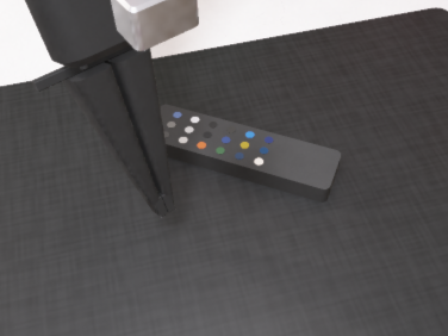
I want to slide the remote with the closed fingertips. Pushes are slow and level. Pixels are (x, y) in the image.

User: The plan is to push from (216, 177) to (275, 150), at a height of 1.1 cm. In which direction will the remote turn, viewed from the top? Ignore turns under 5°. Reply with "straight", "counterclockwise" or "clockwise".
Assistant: counterclockwise

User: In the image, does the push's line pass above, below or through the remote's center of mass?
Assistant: Below it

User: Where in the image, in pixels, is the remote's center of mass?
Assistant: (240, 150)

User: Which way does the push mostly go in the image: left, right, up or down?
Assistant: right
